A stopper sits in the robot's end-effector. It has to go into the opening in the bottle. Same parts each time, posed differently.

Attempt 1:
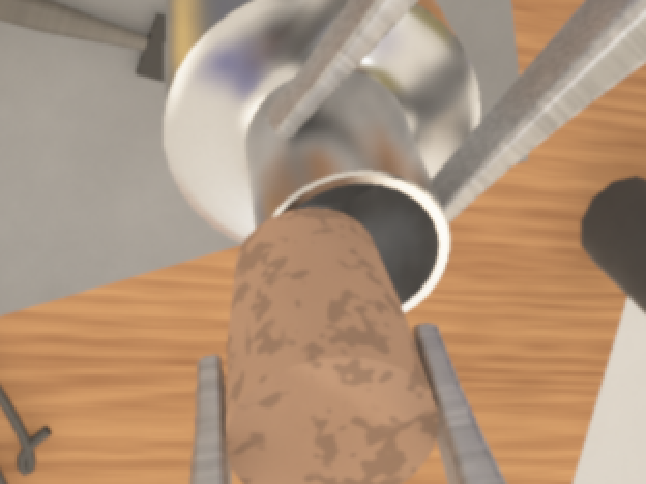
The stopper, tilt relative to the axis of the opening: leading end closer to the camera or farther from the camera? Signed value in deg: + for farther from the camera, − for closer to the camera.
-2
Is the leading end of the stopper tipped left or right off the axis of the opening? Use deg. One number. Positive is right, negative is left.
1

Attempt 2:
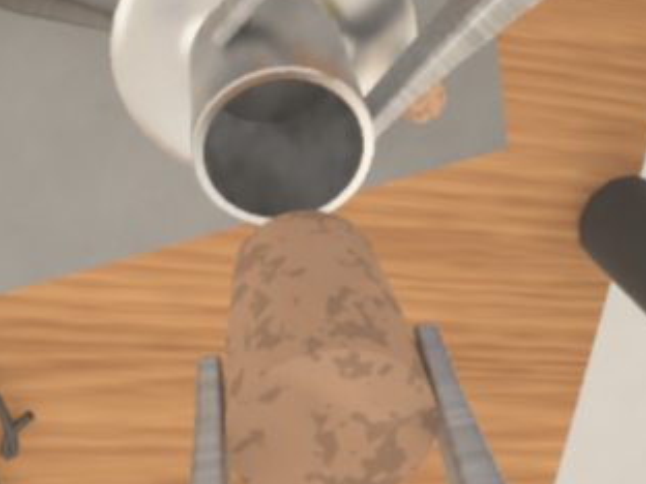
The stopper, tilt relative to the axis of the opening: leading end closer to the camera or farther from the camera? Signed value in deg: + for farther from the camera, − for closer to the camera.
-1
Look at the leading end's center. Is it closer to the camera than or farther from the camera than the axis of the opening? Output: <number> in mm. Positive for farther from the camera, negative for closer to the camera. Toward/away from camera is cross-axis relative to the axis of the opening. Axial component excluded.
11.1
